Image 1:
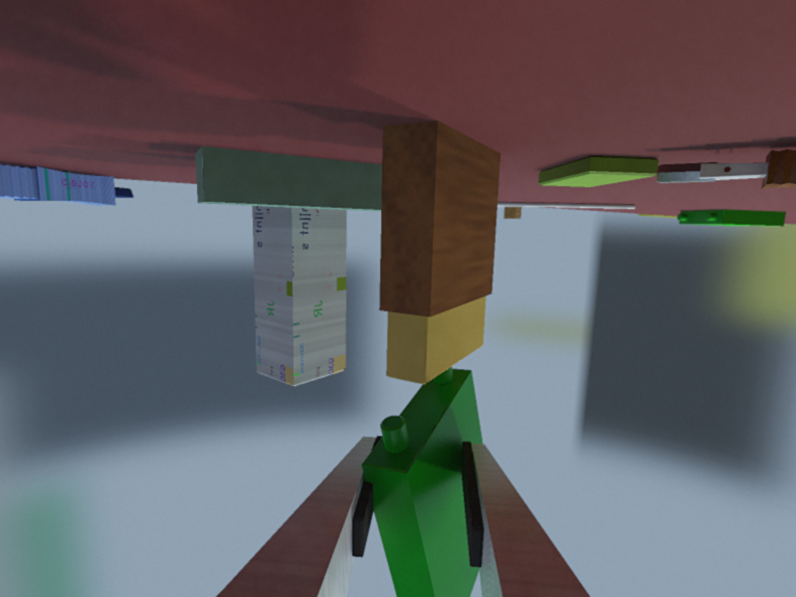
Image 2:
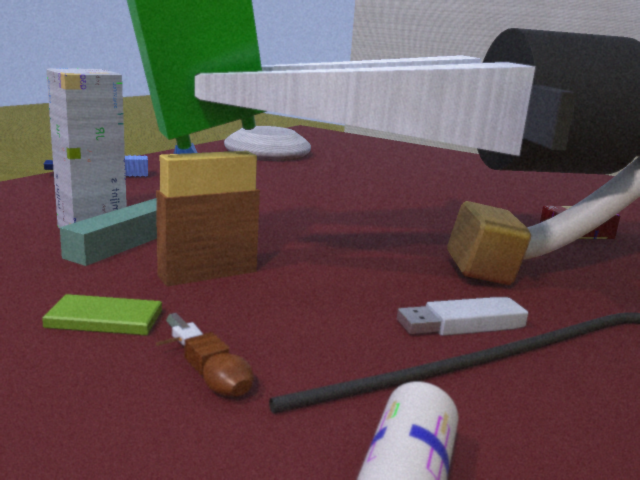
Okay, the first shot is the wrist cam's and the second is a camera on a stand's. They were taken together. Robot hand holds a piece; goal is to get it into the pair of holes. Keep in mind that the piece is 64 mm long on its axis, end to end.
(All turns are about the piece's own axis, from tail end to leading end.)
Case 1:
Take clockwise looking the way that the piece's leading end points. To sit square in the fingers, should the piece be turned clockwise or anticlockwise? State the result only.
Clockwise
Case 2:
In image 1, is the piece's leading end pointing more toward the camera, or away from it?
Toward
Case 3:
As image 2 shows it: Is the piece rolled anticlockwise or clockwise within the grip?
Anticlockwise
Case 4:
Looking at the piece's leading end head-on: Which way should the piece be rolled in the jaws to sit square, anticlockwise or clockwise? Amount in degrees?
22° anticlockwise
